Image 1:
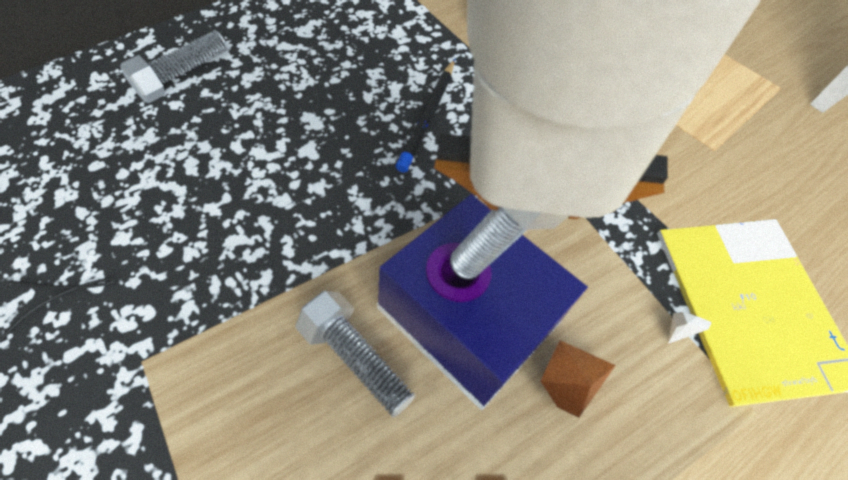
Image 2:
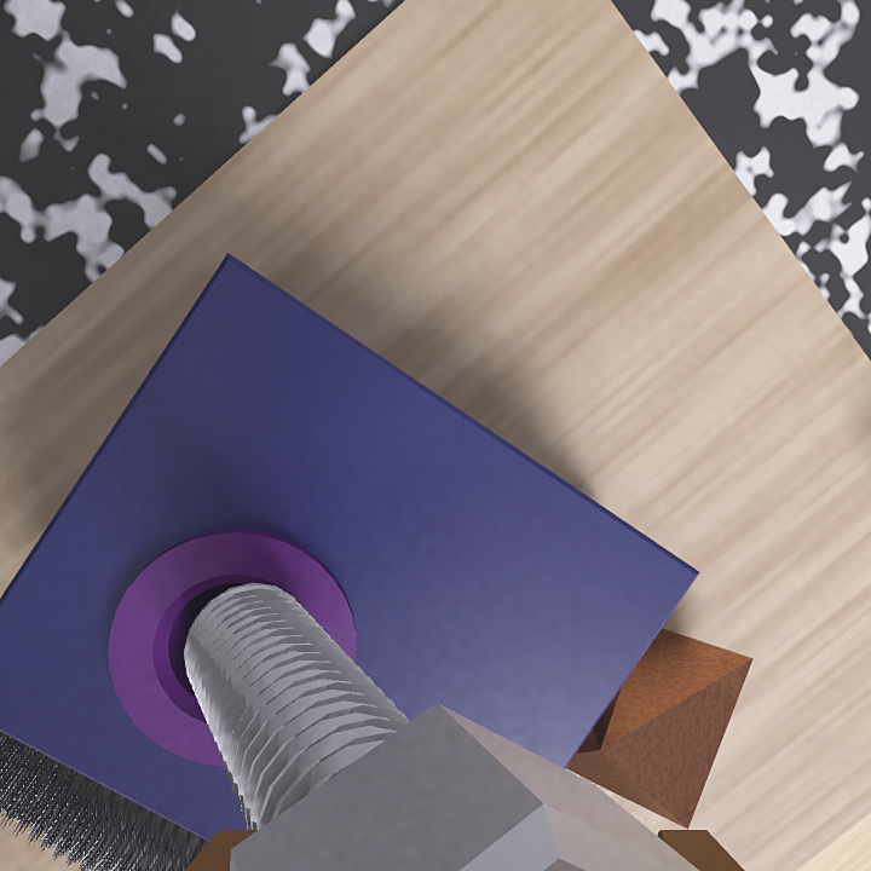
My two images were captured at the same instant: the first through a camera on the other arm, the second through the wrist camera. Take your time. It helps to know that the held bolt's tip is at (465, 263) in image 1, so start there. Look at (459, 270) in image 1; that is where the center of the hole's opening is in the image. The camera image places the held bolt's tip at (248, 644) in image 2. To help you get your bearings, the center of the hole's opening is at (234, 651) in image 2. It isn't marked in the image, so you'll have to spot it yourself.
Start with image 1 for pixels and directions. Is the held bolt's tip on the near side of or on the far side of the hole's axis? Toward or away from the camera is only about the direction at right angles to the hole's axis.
far side

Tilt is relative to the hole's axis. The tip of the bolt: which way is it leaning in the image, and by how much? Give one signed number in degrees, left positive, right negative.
17°
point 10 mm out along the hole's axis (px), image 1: (461, 261)
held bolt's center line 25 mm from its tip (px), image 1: (485, 243)
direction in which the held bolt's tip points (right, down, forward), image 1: [-0.38, 0.48, 0.79]
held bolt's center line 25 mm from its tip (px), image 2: (288, 707)
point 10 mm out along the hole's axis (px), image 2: (227, 677)
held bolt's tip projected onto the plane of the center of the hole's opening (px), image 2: (251, 634)
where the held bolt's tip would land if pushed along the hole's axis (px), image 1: (463, 267)
